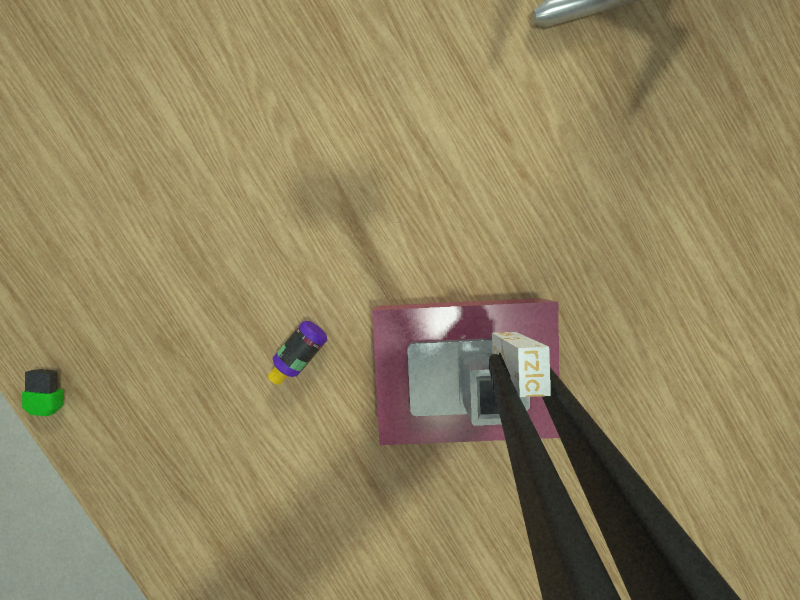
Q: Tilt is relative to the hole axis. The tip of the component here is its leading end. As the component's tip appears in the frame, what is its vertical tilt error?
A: Tip tilted down
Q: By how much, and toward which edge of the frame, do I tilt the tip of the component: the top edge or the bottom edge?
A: 2° toward the top edge
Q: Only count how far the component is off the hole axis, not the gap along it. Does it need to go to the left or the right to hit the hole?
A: left
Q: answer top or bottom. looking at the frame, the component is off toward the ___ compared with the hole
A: top
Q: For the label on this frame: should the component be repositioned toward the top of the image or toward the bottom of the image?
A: Bottom
